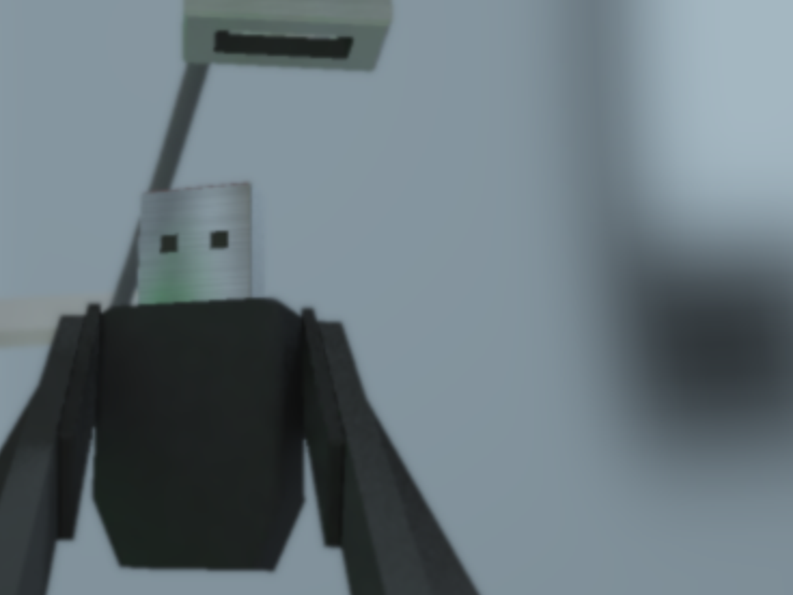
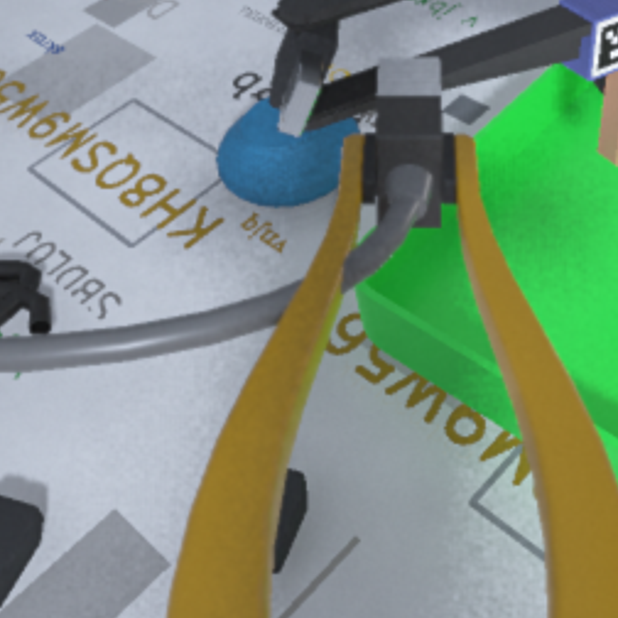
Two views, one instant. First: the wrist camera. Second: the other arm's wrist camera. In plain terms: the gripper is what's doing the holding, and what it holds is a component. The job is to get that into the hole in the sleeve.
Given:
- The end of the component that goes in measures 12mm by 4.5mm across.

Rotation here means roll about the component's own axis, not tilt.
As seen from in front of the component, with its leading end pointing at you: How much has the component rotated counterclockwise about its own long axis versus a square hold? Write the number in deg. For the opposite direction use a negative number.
-21

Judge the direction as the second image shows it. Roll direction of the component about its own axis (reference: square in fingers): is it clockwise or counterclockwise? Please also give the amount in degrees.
Clockwise, 21°

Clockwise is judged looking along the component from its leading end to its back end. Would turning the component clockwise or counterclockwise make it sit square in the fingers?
Counterclockwise
